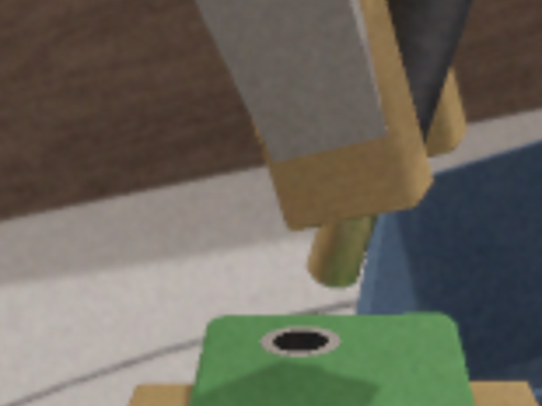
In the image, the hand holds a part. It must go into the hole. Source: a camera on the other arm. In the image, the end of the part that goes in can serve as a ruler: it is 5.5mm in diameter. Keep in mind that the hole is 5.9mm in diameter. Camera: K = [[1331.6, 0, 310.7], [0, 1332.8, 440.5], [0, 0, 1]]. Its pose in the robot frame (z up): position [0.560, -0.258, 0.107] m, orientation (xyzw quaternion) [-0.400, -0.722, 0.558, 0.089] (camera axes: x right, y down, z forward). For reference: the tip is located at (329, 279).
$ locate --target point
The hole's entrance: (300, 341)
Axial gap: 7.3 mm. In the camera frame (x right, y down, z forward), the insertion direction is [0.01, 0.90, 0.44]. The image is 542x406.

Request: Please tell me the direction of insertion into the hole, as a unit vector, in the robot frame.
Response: [0.17, -0.26, -0.95]
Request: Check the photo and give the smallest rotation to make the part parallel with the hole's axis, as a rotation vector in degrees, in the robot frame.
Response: [17, 6, 1]
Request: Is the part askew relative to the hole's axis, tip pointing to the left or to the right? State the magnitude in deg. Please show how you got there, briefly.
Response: Tip at (329, 279)
20 mm back along its center line: (387, 94)
If it were straight, that would be at (328, 79)
The difference has a component of 58.7 px to the right
At about 10.59 px/mm, that's 58.7 / 10.59 = 5.5 mm
Its back end leans asin(5.5 / 20) = 16° that way, so its tip points to the left
Answer: Left, 16 deg
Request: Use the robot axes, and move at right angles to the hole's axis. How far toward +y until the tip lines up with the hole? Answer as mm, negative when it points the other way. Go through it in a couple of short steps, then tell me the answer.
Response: Move to the right ≈ -3.1 mm, along [-0.67, 0.68, -0.30]
Move further from the camera ≈ 1.5 mm, along [-0.73, -0.69, 0.06]
y: -3.1 × 0.68 + 1.5 × -0.69 = -3.1 mm
Answer: -3.1
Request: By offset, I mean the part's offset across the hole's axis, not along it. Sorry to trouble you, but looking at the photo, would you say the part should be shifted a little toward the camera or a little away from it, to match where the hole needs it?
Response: away
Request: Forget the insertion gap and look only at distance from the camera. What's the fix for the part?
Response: Move it away from the camera.
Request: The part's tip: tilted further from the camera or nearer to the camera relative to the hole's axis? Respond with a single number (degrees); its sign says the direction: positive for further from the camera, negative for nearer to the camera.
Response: 7
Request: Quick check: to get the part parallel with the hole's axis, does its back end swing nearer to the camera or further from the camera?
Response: Further
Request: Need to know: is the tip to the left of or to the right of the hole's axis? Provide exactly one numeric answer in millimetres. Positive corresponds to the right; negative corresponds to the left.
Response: 3.1
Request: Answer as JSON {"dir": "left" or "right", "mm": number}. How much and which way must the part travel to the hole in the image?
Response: {"dir": "left", "mm": 3.1}
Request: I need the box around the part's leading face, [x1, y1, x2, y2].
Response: [311, 270, 347, 289]
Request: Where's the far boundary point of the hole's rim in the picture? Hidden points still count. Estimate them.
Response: (300, 331)
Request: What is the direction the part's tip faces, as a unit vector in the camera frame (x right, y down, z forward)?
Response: [-0.26, 0.80, 0.53]
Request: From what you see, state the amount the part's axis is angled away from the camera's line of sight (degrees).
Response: 65 deg
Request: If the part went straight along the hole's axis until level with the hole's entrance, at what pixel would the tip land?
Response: (330, 346)
